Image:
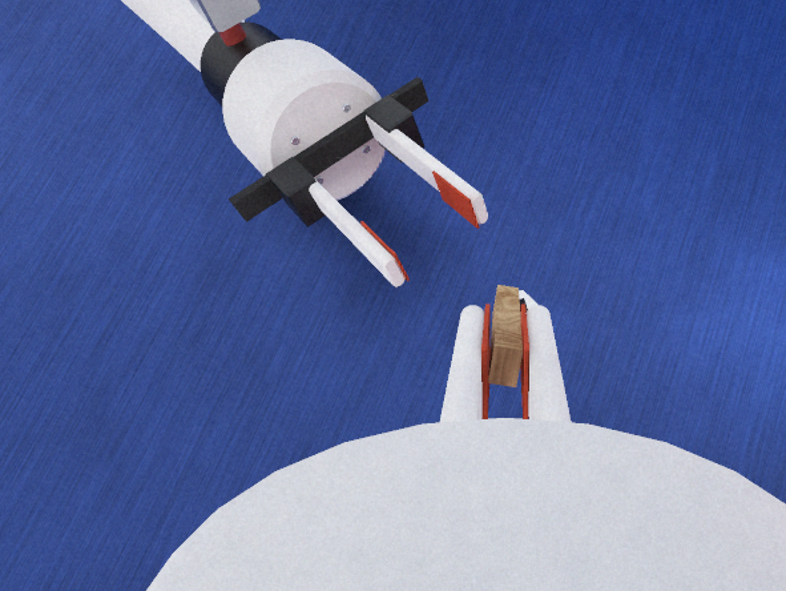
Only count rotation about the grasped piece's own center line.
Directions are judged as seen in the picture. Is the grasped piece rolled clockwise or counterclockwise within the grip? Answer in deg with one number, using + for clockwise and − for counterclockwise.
9
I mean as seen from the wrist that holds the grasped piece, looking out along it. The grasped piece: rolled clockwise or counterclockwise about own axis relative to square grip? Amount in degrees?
9° clockwise
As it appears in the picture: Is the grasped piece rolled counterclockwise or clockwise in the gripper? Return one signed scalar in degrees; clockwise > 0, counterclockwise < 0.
9
